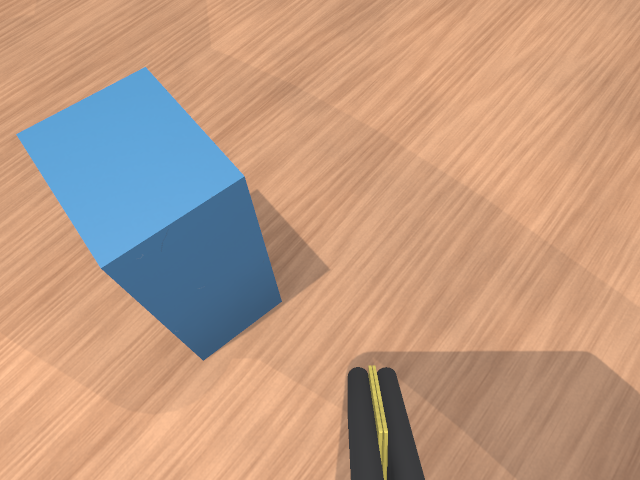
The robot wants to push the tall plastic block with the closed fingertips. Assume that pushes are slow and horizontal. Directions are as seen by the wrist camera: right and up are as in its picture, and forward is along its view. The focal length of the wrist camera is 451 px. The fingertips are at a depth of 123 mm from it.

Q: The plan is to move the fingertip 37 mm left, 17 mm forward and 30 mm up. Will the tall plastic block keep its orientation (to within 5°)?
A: No.
